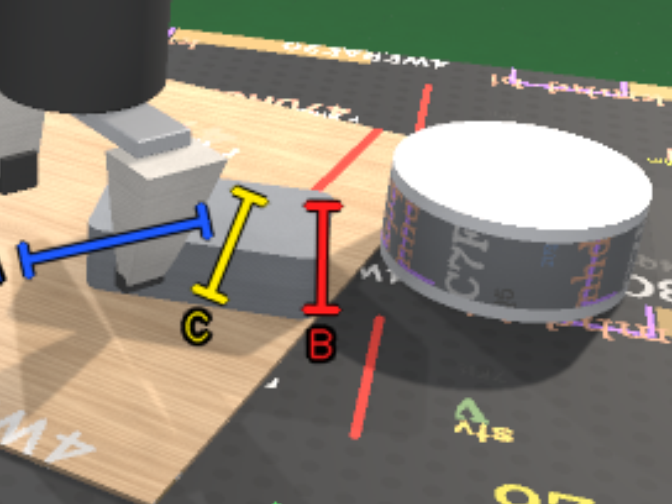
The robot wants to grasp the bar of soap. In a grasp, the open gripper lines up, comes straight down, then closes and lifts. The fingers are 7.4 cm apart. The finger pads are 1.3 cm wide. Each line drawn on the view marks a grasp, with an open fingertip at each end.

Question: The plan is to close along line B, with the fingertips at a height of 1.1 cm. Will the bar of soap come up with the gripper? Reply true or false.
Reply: true
